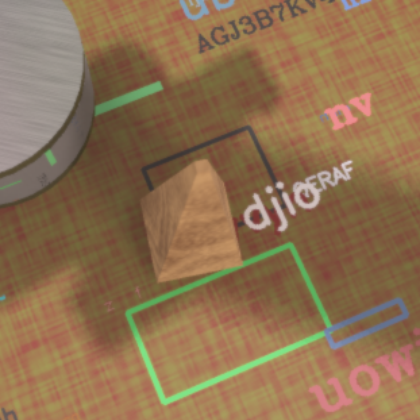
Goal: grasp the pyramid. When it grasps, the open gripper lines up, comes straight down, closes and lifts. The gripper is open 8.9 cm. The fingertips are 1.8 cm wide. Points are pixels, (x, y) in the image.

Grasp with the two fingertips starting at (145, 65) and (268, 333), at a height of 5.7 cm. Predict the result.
It's held firmly, and lifts cleanly.
